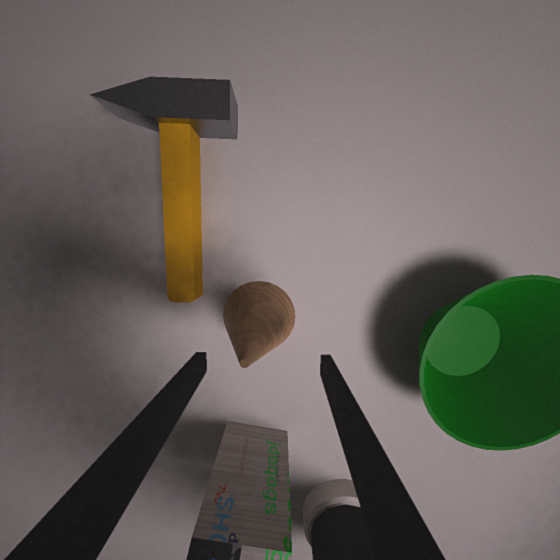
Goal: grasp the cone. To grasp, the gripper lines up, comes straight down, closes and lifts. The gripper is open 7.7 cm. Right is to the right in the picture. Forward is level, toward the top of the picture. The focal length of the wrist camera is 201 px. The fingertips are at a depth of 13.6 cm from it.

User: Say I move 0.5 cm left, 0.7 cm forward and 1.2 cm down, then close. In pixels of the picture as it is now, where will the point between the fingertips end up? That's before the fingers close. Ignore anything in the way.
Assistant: (257, 344)

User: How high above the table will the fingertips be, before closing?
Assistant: 6.1 cm

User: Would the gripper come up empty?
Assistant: No.

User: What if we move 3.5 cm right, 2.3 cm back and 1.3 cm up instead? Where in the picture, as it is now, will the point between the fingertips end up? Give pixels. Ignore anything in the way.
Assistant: (317, 408)

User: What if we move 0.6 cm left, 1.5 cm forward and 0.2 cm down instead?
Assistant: (255, 339)

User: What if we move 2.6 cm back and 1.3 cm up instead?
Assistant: (262, 411)

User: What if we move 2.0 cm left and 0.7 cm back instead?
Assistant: (234, 371)

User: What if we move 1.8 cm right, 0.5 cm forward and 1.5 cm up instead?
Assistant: (291, 368)

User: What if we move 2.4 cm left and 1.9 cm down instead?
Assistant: (234, 348)

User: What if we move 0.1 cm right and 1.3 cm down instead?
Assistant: (265, 352)
